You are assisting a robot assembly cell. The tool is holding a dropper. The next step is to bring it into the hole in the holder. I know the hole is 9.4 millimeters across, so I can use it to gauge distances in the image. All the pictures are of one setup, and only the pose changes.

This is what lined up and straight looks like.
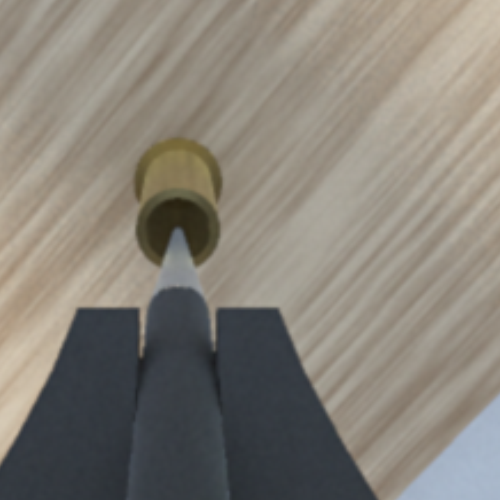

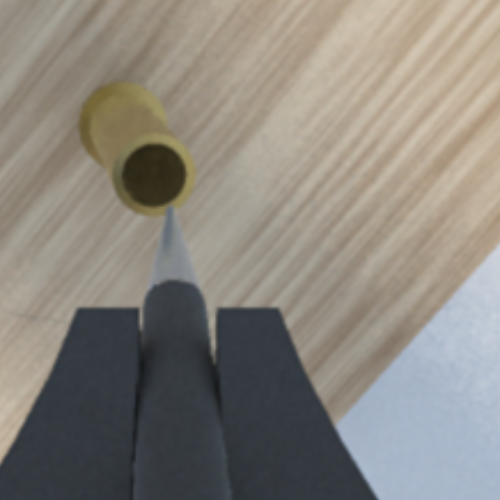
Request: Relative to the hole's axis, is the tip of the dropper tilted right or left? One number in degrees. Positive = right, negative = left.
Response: +8
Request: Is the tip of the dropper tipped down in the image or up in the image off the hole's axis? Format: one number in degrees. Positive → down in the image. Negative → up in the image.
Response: 0
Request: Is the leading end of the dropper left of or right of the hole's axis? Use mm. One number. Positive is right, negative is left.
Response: +2
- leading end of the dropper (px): [170, 209]
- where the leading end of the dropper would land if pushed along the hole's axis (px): [165, 200]
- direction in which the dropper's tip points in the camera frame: [-0.02, -0.31, 0.95]

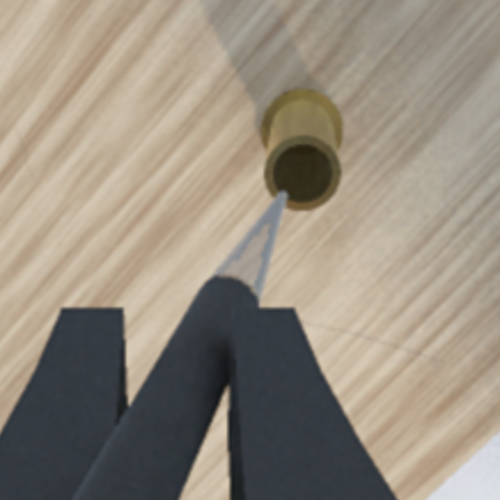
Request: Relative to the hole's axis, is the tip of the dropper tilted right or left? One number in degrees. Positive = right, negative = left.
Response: +6
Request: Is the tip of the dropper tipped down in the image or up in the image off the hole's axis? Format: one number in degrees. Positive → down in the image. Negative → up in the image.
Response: -3
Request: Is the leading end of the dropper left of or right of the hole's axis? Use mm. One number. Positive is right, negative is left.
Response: -3
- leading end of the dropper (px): [282, 195]
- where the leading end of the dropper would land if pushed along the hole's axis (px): [284, 166]
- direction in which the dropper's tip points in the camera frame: [0.22, -0.34, 0.91]

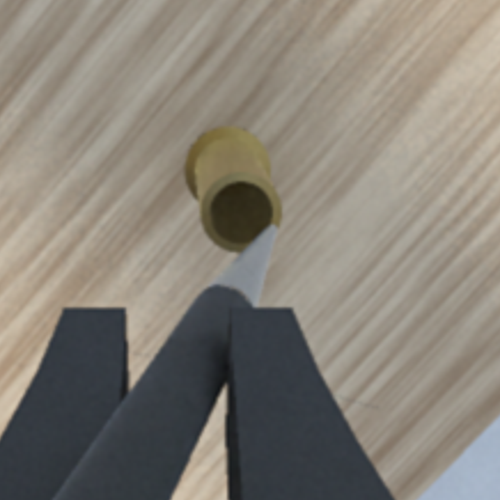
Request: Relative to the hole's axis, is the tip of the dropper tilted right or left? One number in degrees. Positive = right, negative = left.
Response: +11
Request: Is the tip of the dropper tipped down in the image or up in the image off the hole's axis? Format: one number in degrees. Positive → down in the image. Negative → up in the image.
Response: -1
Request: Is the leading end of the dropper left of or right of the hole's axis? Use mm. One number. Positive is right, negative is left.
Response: +4
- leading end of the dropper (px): [272, 229]
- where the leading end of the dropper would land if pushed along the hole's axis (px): [267, 217]
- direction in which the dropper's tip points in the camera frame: [0.20, -0.27, 0.94]

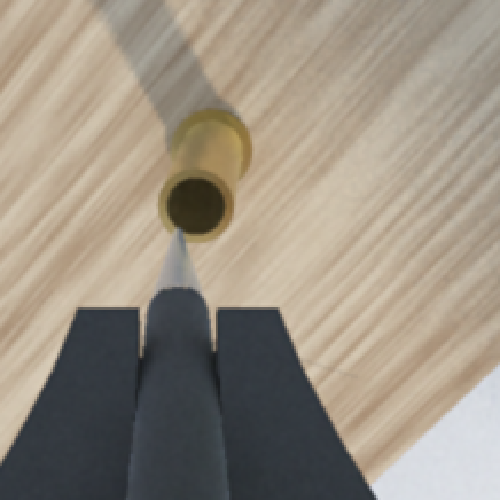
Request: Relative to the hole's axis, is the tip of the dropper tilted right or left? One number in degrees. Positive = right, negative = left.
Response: -5
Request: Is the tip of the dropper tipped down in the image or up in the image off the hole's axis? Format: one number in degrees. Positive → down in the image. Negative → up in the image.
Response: +4
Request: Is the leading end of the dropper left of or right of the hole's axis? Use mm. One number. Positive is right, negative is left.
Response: -1
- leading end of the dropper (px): [178, 232]
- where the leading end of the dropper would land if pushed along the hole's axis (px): [188, 200]
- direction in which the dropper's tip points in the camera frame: [0.00, -0.26, 0.97]

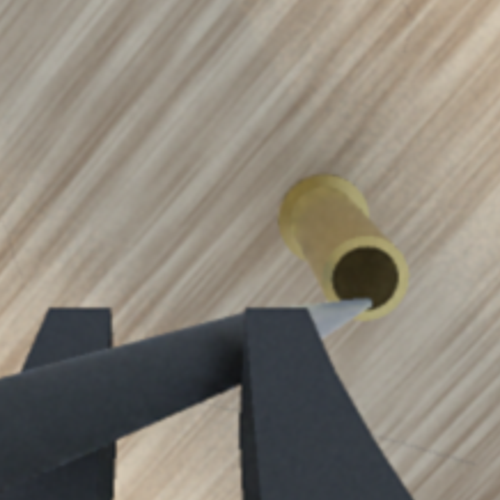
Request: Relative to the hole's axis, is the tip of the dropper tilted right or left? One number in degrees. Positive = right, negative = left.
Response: +23
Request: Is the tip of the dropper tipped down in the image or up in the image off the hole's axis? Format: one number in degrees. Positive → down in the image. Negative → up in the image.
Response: +9
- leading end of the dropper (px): [367, 303]
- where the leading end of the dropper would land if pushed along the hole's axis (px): [364, 299]
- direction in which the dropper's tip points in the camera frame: [0.40, -0.09, 0.91]

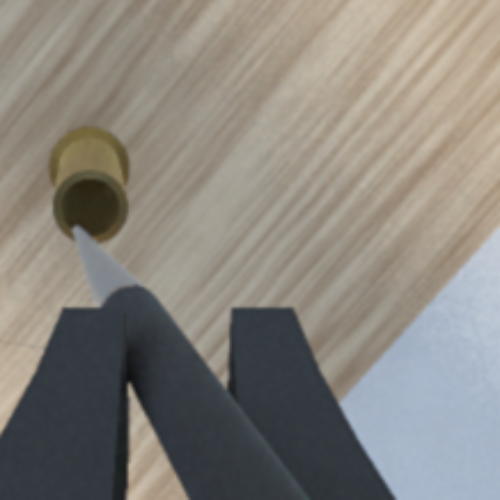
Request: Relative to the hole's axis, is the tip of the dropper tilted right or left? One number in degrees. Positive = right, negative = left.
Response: -7
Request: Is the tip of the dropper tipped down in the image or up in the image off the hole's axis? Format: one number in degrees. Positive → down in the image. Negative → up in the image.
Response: 0
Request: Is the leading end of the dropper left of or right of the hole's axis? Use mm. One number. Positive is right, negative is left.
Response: -2
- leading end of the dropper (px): [77, 230]
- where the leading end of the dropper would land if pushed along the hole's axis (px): [78, 202]
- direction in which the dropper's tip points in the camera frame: [-0.21, -0.26, 0.94]

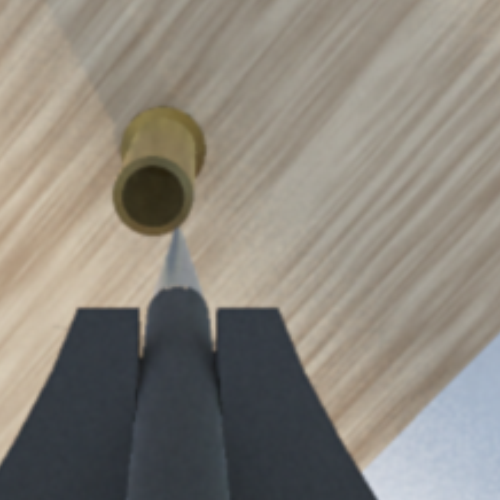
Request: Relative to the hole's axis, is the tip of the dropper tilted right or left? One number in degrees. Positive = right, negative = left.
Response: -1
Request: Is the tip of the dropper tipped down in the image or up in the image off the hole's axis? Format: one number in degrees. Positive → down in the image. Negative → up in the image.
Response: +2
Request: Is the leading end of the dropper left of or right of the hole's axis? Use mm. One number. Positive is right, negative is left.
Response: +4
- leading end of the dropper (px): [178, 232]
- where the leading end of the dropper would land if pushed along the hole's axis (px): [179, 217]
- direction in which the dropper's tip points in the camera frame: [0.00, -0.26, 0.97]
